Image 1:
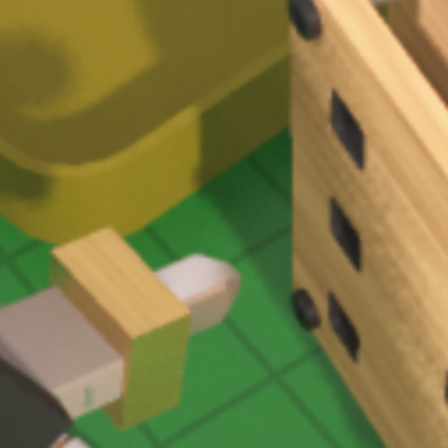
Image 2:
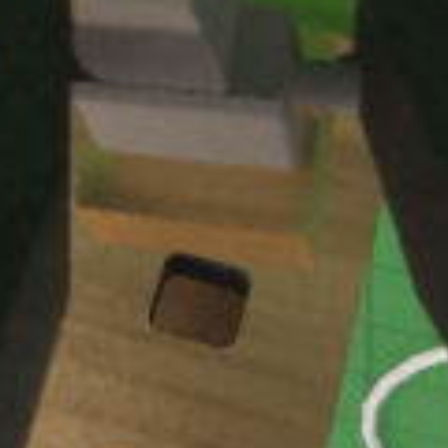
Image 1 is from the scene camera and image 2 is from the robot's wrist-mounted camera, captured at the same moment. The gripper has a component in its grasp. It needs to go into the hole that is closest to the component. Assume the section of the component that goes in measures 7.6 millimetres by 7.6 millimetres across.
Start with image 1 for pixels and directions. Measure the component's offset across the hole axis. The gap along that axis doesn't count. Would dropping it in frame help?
Yes
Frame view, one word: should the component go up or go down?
down
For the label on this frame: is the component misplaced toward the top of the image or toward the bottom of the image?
Top
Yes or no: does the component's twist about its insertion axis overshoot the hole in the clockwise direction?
No
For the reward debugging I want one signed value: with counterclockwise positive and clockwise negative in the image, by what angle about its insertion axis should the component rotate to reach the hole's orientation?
-5°
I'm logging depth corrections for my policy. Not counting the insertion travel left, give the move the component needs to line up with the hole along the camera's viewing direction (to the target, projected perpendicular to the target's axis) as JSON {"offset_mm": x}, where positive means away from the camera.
{"offset_mm": -2.9}
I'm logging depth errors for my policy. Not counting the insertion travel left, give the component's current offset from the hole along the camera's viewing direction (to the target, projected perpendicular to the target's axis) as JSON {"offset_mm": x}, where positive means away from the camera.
{"offset_mm": 2.9}
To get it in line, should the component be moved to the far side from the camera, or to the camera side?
To the camera side, 2.9 mm.
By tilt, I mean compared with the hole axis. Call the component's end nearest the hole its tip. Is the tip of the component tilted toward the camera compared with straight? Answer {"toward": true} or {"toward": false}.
{"toward": false}
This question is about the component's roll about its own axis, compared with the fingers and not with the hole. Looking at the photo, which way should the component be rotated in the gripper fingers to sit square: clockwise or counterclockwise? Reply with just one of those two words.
counterclockwise
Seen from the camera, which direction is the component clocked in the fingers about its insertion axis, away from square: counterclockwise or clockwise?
clockwise
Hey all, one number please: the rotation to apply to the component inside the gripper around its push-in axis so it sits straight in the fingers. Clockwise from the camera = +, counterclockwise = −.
-11°
